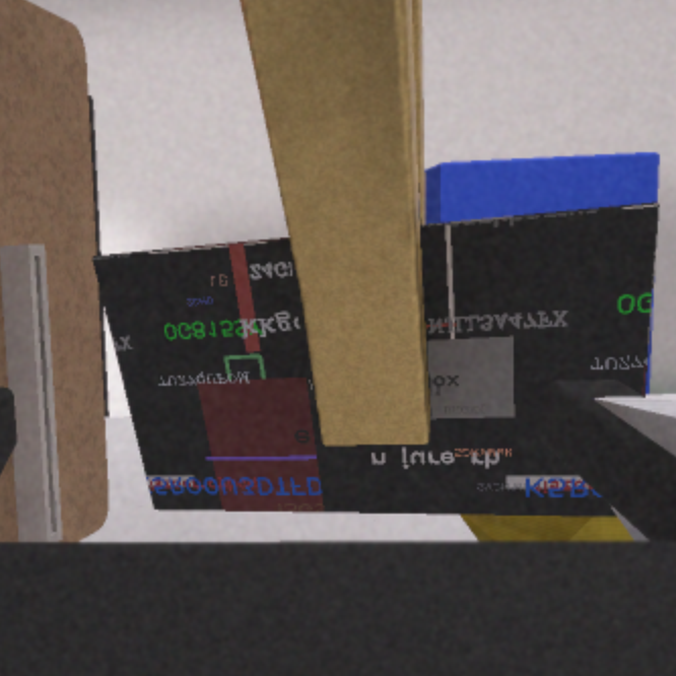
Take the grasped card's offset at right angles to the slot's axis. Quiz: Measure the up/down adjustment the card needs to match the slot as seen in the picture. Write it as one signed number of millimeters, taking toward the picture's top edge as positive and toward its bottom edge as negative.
-1.2 mm
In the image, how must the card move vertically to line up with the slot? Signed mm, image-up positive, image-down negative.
-1.2 mm
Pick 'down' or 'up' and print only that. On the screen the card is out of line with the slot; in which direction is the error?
up
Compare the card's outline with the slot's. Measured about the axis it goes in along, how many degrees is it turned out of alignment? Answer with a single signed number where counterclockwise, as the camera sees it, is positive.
+23 degrees
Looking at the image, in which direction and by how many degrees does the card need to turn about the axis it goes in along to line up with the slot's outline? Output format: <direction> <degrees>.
clockwise 23
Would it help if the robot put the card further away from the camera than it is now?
Yes
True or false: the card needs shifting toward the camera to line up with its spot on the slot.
False
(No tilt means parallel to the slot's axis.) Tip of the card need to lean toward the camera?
No
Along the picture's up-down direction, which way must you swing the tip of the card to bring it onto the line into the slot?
Upward
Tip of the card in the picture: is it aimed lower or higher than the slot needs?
lower
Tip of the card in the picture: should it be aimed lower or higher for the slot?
higher
